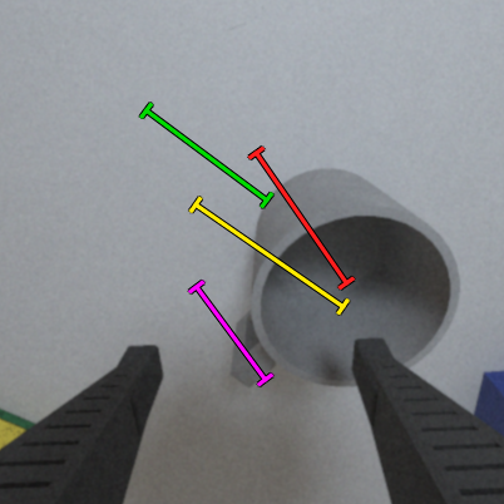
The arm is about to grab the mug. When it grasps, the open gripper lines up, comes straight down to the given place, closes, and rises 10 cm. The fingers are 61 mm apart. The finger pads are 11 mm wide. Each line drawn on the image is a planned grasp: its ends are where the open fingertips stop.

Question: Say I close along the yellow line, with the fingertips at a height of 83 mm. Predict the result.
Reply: The fingers miss it, and close on air.
